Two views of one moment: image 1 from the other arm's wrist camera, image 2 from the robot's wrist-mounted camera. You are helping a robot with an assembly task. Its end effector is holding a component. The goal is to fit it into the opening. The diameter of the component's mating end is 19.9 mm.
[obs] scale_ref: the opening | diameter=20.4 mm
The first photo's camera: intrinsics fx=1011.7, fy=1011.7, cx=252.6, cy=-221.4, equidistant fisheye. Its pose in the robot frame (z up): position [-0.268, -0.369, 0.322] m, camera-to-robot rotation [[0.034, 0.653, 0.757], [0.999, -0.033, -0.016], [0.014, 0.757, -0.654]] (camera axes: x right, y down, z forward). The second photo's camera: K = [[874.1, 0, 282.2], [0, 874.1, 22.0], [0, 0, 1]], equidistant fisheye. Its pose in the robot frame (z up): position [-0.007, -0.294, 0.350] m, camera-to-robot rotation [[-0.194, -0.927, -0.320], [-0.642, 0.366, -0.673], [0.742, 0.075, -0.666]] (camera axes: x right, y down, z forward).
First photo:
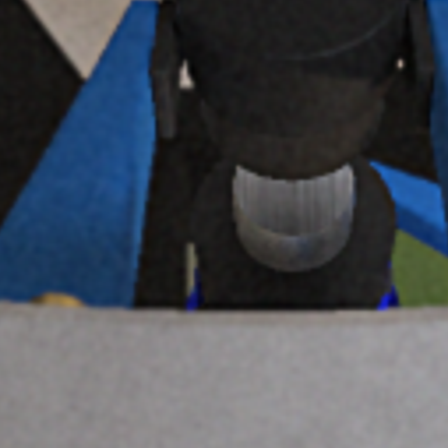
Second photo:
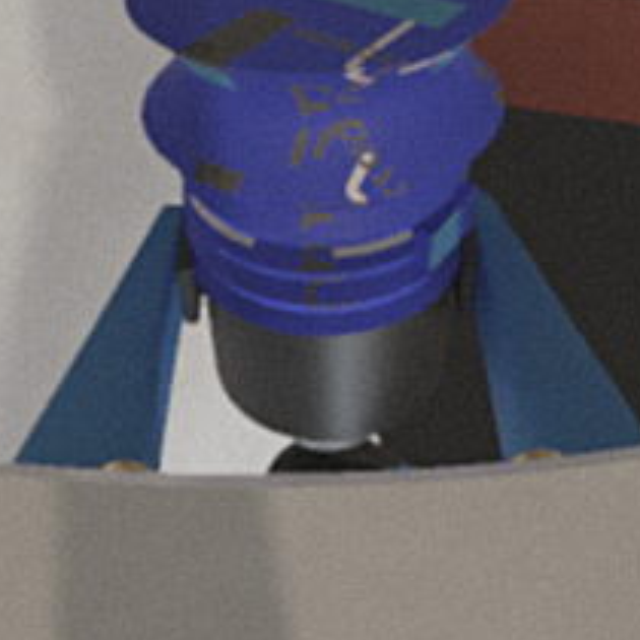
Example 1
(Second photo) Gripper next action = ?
It's lined up and straight, so slide it straight in.

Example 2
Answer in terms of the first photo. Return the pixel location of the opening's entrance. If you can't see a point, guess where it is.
[292, 105]

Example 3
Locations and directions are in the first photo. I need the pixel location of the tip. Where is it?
[293, 184]

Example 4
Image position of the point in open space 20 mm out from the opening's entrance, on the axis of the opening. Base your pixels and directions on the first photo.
[293, 172]

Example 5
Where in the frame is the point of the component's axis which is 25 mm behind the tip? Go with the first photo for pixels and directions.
[293, 248]

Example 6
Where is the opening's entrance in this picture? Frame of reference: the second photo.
[332, 482]

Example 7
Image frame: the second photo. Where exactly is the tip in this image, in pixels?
[330, 404]

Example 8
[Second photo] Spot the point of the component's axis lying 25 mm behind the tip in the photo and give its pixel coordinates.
[328, 298]

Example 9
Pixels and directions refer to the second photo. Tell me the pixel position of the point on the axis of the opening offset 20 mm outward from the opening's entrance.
[330, 418]

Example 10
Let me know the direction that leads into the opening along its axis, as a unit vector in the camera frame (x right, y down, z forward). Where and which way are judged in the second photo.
[0.05, 0.90, 0.44]

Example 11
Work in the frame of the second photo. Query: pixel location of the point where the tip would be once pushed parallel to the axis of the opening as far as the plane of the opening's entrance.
[333, 483]

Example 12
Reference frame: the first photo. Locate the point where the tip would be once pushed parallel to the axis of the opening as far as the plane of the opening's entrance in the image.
[292, 105]

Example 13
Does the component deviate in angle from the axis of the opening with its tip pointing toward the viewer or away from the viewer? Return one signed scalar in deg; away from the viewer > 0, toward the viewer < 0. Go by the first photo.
0
